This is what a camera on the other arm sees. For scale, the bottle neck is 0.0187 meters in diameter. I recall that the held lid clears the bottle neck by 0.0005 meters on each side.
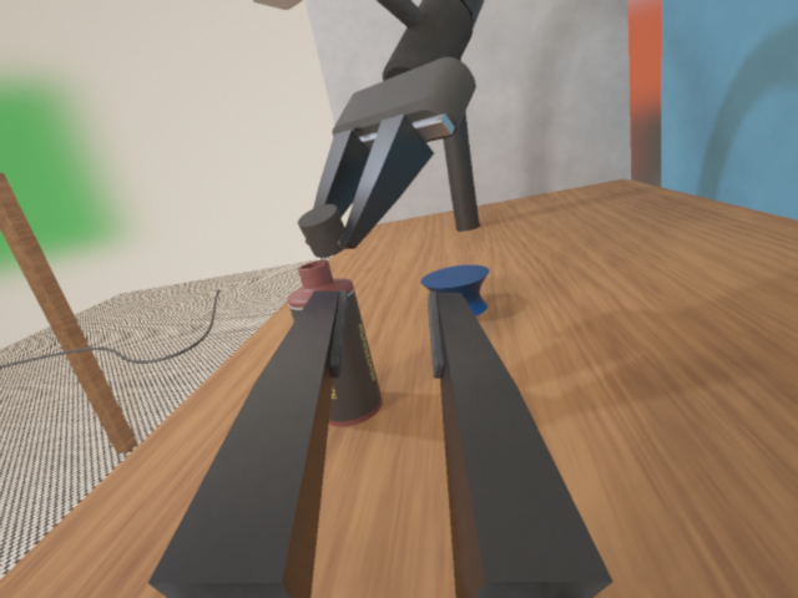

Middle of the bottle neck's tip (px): (312, 264)
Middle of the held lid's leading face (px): (331, 246)
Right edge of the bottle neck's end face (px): (328, 260)
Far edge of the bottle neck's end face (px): (312, 261)
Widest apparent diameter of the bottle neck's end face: 32 px
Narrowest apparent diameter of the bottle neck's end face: 7 px
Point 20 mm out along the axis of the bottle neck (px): (303, 231)
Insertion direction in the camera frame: [0.20, 0.92, 0.33]
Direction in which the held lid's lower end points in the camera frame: [0.30, 0.75, 0.59]
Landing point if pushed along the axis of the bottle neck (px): (334, 255)
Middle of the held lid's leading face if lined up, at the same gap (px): (310, 255)
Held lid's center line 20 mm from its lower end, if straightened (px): (323, 214)
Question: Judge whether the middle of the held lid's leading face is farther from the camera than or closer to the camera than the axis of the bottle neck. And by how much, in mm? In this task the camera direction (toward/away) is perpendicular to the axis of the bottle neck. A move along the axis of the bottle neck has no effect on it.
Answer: Can't tell exactly from this view: somewhere between 0.0 mm and 15.0 mm farther. I'd look again from closer, or from another side.
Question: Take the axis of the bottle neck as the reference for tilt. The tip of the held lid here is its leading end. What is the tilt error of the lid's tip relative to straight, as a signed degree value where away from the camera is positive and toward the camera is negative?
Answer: +16°
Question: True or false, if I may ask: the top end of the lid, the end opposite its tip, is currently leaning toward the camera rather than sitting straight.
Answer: True
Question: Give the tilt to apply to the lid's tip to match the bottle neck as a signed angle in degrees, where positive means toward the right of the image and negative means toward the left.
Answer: -10°
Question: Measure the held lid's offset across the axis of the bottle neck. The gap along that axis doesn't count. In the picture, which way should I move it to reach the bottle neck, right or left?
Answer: left
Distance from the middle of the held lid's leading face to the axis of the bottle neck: 18.0 mm
